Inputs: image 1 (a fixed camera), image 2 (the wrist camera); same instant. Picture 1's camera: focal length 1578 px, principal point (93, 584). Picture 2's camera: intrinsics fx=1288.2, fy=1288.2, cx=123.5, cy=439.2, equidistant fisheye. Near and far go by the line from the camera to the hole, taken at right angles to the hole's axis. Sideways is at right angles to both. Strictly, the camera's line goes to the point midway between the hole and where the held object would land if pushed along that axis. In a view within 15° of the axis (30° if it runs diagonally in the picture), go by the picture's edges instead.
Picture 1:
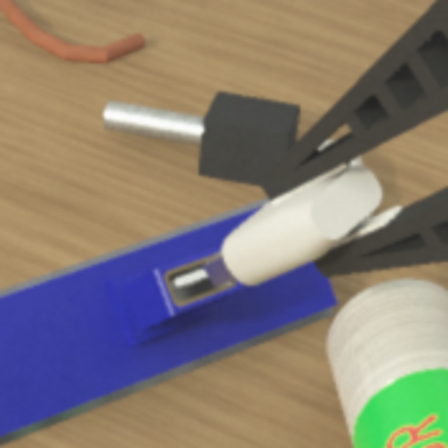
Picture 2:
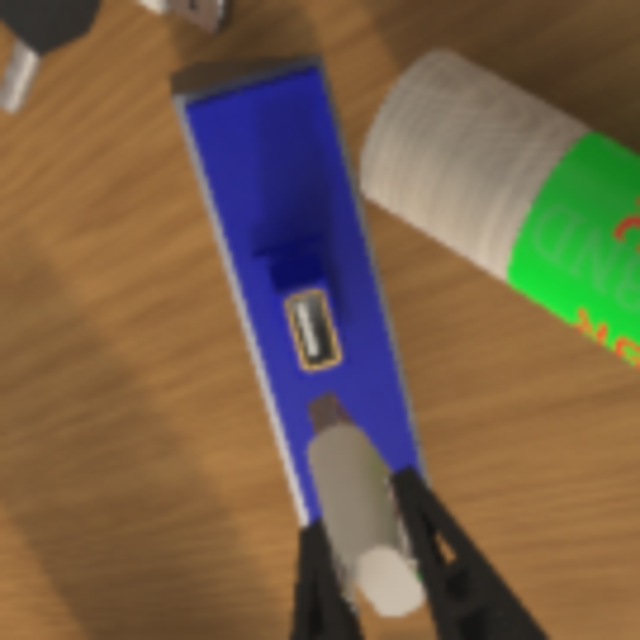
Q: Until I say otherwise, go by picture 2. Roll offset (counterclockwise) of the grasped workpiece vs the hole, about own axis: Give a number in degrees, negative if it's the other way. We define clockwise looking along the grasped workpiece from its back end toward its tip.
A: 17.7

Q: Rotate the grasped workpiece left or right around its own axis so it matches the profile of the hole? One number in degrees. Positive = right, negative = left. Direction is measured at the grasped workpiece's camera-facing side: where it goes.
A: 17.7

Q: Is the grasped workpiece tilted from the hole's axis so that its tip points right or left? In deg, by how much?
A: 0.6 degrees left

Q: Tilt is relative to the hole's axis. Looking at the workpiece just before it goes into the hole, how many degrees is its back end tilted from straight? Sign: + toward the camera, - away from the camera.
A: -5.7°

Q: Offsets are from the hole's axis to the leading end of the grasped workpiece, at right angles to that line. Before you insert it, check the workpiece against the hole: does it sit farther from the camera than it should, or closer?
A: Farther

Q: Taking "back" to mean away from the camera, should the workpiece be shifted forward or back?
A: forward

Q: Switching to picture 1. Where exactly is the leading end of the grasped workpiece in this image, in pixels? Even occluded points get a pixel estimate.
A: (233, 256)

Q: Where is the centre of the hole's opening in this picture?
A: (200, 279)

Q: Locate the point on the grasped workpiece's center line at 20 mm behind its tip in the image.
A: (288, 230)

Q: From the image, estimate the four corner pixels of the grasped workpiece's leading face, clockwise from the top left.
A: (200, 267), (250, 225), (265, 247), (216, 288)

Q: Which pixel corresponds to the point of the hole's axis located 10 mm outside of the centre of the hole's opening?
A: (228, 265)

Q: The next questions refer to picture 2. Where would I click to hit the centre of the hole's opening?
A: (313, 330)

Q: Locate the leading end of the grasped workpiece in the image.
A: (337, 422)

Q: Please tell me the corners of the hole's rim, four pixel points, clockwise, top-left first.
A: (288, 300), (319, 292), (337, 359), (307, 367)

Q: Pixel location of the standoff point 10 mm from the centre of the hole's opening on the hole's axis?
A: (321, 355)

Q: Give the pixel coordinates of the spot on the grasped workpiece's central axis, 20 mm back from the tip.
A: (362, 499)

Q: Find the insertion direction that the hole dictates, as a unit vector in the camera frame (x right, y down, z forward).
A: [0.01, -0.48, 0.88]

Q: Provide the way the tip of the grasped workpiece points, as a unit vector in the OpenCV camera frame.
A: [-0.04, -0.55, 0.83]

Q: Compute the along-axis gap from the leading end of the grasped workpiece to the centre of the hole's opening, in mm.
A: 21.7

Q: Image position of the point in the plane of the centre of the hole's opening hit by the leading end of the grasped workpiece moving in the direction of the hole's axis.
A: (319, 362)

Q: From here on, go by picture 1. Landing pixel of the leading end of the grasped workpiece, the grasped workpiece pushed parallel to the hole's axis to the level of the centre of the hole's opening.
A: (172, 286)

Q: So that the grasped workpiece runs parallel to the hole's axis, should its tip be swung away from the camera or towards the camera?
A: towards
